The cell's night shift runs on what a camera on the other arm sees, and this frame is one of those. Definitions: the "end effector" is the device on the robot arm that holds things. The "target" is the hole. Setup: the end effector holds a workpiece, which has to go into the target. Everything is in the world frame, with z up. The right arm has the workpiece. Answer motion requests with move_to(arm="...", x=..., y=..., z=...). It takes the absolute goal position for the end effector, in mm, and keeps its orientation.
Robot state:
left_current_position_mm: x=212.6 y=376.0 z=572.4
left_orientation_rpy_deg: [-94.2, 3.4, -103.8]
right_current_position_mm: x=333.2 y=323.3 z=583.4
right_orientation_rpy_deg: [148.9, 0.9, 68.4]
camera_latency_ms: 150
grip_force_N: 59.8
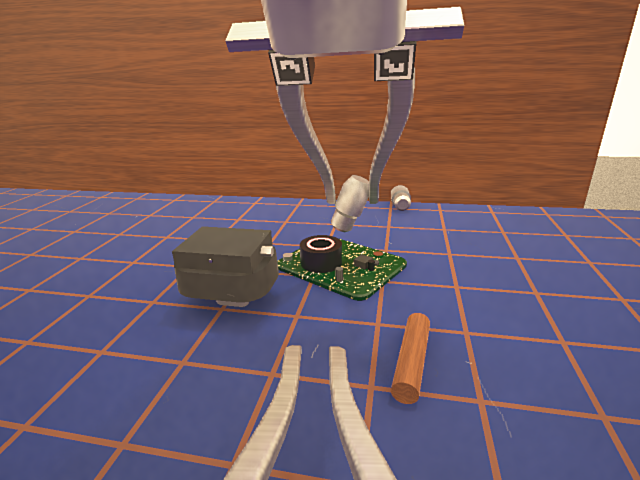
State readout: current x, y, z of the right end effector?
x=333.2 y=323.3 z=583.4
